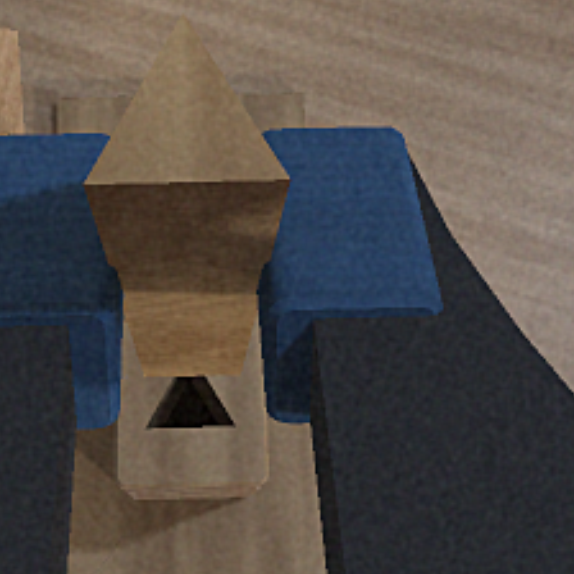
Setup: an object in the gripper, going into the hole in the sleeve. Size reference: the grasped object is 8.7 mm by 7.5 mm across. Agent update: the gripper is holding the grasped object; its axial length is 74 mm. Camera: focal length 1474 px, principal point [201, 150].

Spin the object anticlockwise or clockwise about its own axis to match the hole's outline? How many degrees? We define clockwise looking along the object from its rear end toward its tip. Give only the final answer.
0.0°

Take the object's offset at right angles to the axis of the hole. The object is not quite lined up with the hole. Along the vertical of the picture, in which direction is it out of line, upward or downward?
Upward

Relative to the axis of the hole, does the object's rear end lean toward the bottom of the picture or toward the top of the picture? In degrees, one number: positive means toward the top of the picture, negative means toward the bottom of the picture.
-0.2

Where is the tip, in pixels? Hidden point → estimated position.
[192, 348]

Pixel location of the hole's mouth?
[190, 401]

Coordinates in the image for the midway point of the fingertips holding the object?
[187, 188]

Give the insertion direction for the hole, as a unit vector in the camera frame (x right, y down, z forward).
[0.00, 0.26, 0.97]

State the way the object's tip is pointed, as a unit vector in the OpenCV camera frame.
[0.00, 0.26, 0.97]

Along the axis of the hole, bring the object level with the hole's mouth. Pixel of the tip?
[192, 383]
